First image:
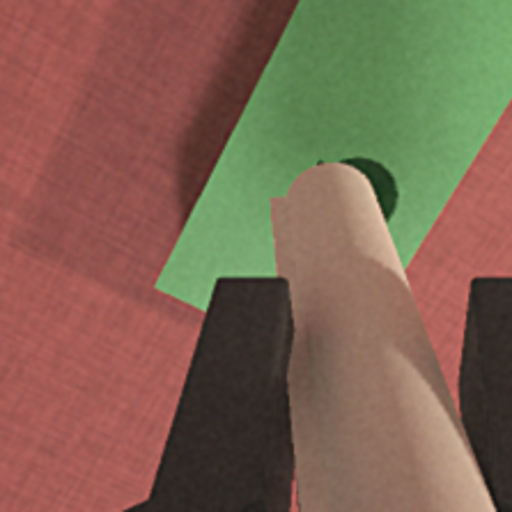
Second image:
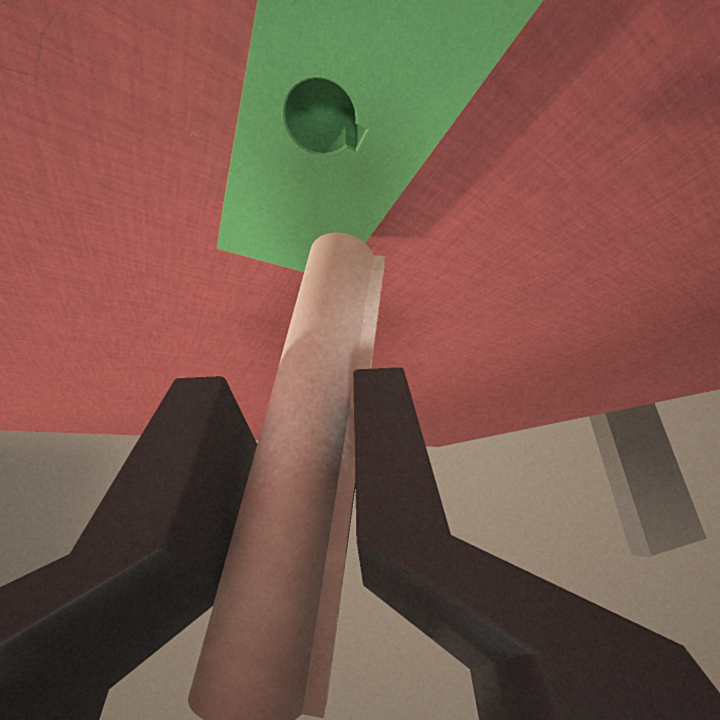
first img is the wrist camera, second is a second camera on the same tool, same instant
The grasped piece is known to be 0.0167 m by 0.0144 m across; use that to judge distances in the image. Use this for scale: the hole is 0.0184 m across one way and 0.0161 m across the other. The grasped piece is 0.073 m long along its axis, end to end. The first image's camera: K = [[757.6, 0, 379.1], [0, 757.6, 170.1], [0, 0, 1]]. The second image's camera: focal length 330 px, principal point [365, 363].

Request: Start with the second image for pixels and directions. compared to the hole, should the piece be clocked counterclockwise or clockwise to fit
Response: clockwise
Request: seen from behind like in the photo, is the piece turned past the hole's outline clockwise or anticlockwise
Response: anticlockwise
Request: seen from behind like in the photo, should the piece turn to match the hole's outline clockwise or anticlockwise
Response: clockwise
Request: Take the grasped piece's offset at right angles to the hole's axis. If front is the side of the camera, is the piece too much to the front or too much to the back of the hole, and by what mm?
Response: Too much to the back, 10 mm.
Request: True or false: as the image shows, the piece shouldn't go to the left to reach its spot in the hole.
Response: False
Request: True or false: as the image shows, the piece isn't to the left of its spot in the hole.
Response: True
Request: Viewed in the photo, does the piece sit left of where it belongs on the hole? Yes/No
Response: No
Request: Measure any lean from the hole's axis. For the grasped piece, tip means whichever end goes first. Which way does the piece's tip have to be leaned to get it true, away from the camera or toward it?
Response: Toward
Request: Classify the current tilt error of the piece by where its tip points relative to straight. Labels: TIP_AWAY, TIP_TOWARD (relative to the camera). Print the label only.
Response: TIP_AWAY
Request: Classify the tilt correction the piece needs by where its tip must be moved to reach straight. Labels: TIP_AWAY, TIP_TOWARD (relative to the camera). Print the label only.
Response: TIP_TOWARD
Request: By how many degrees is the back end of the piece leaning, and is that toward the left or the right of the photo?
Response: 10°, toward the left.
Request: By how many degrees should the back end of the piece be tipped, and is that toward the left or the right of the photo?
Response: 10°, toward the right.
